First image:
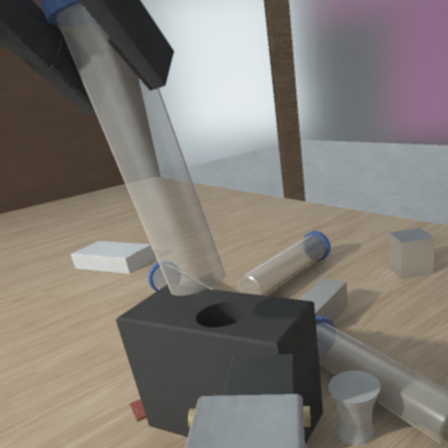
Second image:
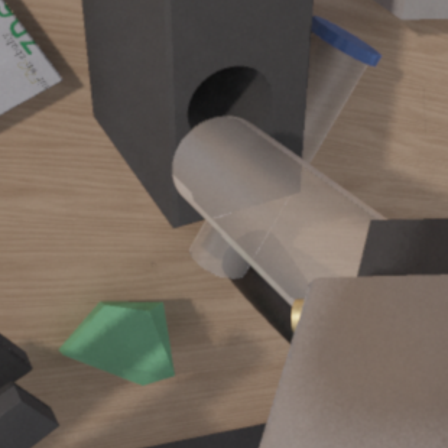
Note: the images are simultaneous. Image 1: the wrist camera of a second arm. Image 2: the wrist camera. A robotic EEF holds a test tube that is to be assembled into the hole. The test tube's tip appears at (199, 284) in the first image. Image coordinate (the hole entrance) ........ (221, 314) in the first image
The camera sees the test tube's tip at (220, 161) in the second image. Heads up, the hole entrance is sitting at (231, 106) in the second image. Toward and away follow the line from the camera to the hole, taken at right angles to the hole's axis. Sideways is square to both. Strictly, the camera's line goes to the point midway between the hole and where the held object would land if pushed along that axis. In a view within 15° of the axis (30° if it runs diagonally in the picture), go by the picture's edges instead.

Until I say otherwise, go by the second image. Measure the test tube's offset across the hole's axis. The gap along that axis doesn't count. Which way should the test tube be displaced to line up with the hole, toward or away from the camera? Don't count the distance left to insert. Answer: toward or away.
away
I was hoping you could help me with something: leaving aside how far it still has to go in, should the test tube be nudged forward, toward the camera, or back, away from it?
back
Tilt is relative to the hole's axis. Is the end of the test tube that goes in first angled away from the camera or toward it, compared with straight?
away
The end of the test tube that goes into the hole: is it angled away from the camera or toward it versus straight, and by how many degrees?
Away from the camera, 9°
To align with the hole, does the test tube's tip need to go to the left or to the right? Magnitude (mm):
right, 13.6 mm
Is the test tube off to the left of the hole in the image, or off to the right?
It's off to the left.
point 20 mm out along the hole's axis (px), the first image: (215, 281)
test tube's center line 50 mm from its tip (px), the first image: (161, 186)
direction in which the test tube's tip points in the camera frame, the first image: [0.27, 0.88, 0.38]
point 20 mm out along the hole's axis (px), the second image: (260, 136)
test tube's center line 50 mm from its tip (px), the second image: (304, 232)
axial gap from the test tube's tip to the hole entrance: 25.8 mm
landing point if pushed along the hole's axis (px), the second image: (184, 119)
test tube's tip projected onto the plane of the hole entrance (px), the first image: (208, 328)
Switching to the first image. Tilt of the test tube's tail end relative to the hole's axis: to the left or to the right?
left
